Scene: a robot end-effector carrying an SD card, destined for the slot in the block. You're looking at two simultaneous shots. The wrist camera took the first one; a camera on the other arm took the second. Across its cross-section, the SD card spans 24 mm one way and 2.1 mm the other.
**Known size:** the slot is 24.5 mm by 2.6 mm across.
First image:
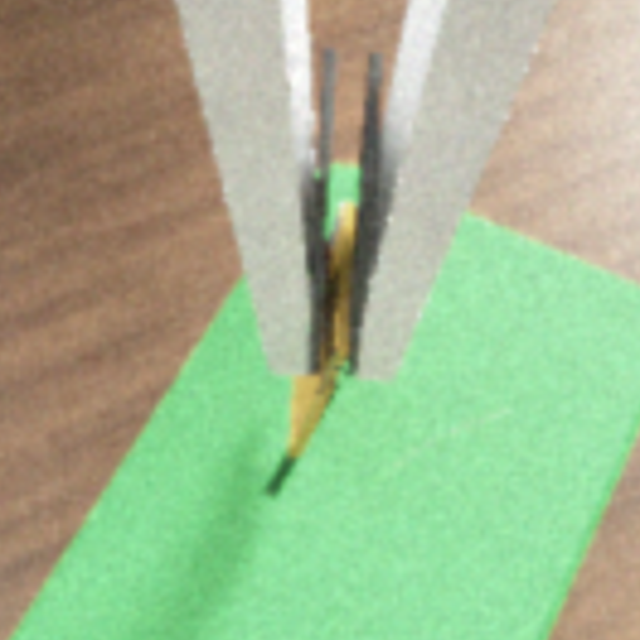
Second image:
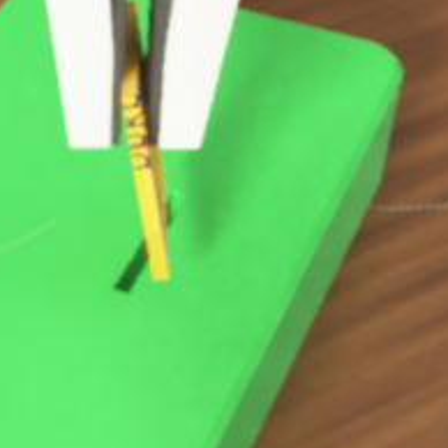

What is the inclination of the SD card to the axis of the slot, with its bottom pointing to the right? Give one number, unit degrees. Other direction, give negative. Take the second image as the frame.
11
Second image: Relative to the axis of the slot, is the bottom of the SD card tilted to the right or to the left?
Right
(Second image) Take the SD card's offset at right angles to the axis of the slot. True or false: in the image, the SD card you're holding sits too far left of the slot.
False
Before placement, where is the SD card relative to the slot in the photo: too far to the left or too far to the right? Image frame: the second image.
It's too far to the right.
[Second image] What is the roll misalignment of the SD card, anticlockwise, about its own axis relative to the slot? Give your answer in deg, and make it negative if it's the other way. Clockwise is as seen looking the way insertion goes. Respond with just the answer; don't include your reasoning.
23
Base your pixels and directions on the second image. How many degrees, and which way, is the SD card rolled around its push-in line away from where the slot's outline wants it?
23° counterclockwise.
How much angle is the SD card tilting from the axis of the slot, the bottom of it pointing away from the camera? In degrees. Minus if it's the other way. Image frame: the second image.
-2
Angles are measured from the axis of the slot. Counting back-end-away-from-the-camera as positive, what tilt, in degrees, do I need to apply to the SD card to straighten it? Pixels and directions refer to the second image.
-2 degrees
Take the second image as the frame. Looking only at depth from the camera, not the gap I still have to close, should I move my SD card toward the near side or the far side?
Toward the far side.
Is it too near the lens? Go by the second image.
Yes
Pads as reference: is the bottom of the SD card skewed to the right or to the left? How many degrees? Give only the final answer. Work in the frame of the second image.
10° right
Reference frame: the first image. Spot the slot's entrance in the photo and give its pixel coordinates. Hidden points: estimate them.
(302, 437)
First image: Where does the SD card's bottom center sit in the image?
(298, 390)
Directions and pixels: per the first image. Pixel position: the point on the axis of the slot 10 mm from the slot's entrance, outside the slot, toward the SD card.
(303, 403)
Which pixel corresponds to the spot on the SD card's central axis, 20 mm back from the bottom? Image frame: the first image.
(326, 322)
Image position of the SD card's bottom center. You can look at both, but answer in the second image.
(159, 227)
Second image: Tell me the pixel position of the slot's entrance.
(150, 240)
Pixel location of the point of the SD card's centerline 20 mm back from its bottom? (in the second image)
(141, 118)
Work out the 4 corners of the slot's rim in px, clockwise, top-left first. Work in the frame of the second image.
(171, 191), (186, 195), (128, 293), (112, 288)
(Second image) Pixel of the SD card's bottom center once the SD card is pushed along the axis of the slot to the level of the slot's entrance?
(157, 260)
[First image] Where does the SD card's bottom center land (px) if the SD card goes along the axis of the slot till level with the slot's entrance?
(298, 413)
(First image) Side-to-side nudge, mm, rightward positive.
0.8 mm
